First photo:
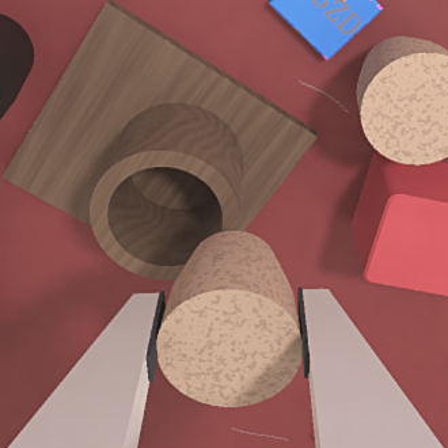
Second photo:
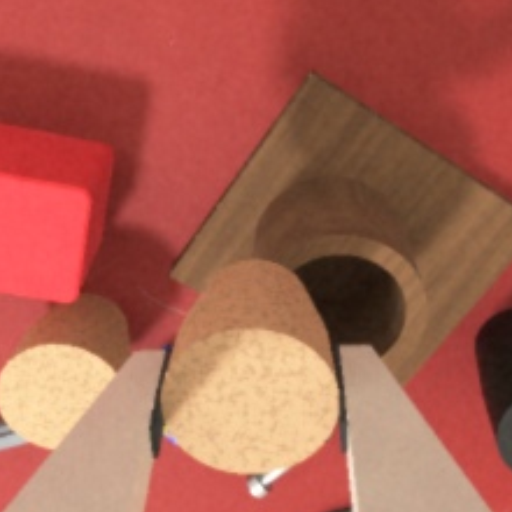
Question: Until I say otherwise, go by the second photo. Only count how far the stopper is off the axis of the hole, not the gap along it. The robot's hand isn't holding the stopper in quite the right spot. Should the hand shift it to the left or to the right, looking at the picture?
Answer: It should shift it to the right.
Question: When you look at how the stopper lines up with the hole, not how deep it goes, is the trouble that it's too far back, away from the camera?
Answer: No
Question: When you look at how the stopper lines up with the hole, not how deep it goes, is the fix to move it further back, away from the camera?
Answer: Yes
